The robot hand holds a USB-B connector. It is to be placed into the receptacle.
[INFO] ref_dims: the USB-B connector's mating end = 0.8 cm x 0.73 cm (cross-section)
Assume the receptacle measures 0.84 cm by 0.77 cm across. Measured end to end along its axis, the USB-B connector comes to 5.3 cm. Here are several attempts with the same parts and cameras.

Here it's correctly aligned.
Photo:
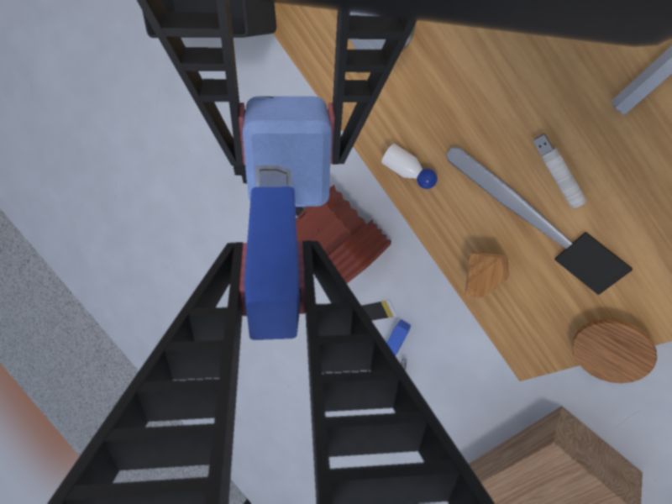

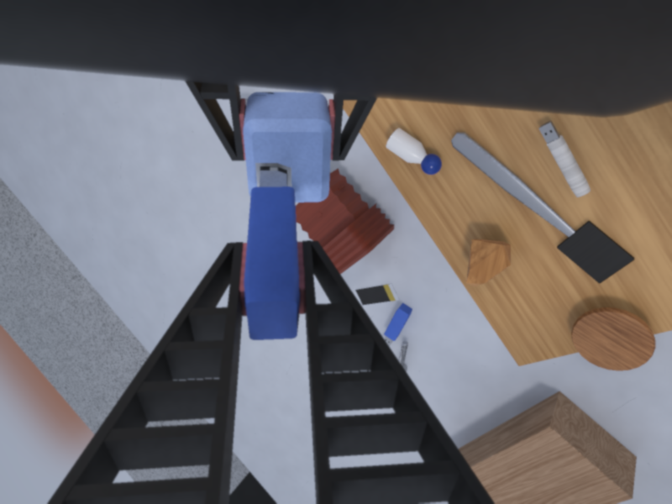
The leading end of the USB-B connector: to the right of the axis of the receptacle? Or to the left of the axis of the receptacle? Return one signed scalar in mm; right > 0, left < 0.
0
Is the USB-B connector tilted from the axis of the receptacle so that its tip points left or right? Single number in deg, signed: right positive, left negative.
-1
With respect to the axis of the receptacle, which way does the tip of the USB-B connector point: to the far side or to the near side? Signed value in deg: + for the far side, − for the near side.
3
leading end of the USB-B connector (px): (274, 182)
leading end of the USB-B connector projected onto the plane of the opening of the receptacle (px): (274, 178)
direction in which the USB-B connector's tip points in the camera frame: [-0.09, -0.64, 0.76]

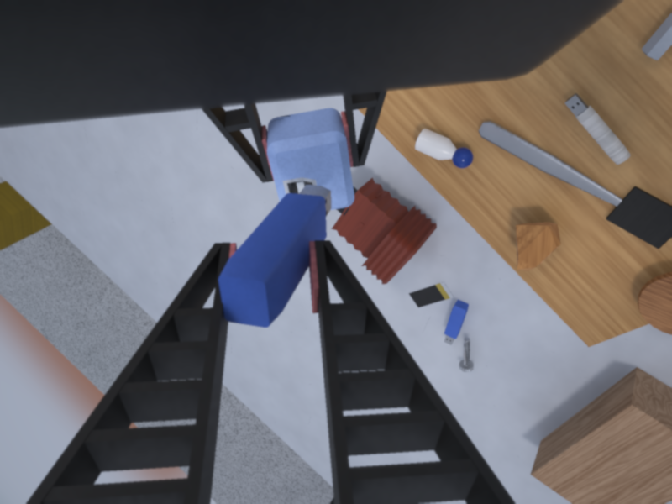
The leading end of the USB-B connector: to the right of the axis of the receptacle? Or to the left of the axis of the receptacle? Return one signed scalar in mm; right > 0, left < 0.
5
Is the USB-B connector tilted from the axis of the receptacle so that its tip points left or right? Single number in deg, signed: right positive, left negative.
19
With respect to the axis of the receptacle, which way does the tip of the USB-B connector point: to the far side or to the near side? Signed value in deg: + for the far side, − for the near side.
11
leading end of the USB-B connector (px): (319, 198)
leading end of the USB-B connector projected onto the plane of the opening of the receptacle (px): (316, 178)
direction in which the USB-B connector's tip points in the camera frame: [0.26, -0.49, 0.83]

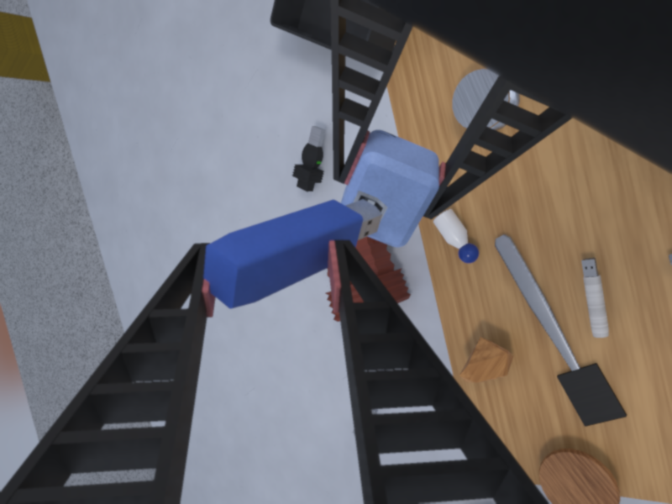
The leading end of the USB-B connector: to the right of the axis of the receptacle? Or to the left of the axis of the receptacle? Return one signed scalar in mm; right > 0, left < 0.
1
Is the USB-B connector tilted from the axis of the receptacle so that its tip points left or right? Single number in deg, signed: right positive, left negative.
32
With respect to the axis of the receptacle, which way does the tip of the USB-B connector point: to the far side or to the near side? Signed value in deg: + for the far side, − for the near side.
8
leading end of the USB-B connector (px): (370, 217)
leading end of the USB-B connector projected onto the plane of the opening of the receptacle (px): (373, 202)
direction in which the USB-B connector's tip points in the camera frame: [0.64, -0.29, 0.71]

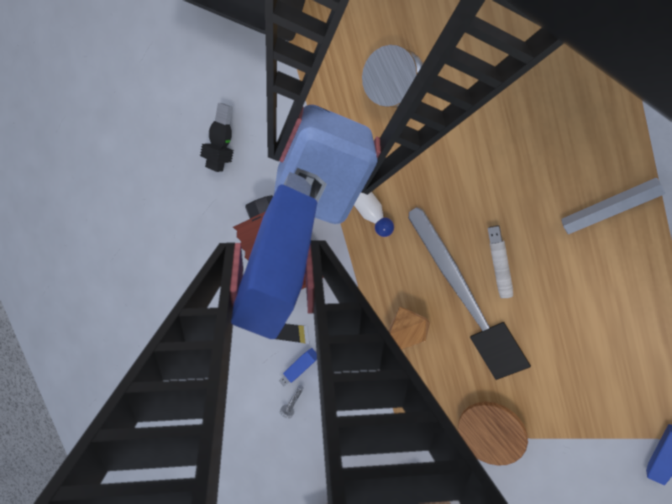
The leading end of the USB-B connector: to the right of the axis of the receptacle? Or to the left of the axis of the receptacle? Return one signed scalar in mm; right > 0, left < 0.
-3
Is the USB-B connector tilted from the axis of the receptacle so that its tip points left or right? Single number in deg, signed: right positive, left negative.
5
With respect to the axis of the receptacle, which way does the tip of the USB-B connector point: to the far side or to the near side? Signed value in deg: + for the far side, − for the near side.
2
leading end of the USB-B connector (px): (296, 187)
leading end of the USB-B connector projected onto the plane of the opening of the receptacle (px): (296, 183)
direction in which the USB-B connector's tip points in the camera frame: [0.07, -0.59, 0.80]

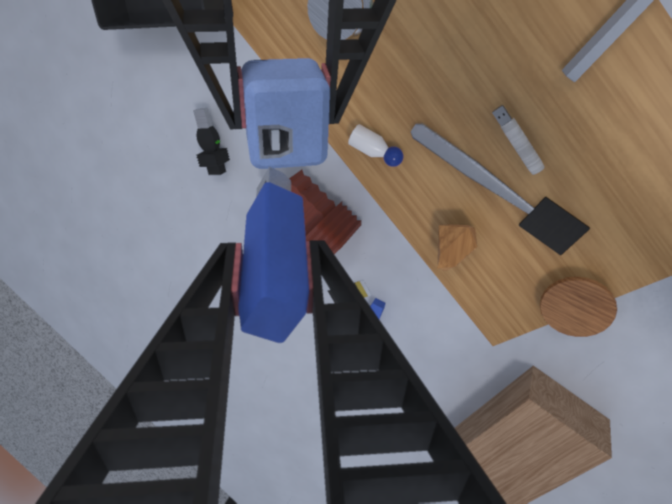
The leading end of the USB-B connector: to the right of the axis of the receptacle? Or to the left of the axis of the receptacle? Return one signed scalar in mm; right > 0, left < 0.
-3
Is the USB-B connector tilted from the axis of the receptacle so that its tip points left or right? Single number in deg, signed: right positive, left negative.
7
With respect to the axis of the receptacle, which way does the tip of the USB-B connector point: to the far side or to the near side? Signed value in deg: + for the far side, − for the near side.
1
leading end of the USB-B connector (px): (274, 182)
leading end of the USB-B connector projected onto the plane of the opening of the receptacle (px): (270, 162)
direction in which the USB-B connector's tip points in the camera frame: [-0.09, -0.64, 0.76]
